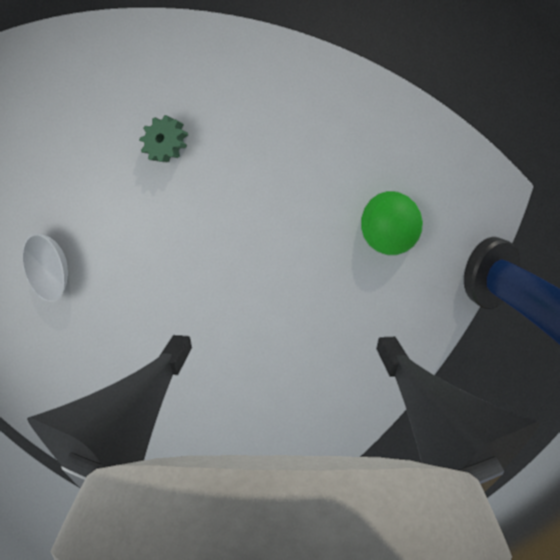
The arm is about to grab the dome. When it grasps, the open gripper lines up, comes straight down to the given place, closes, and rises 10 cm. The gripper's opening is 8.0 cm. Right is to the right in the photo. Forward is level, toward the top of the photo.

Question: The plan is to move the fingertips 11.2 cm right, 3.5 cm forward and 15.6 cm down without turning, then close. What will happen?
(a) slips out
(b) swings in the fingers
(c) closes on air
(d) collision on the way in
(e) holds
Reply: e

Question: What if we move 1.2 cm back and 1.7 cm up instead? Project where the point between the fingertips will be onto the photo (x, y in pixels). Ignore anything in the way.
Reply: [283, 395]

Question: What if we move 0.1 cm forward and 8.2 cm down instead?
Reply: [284, 276]

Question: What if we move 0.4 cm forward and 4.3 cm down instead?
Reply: [284, 294]

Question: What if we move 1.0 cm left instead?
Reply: [260, 344]
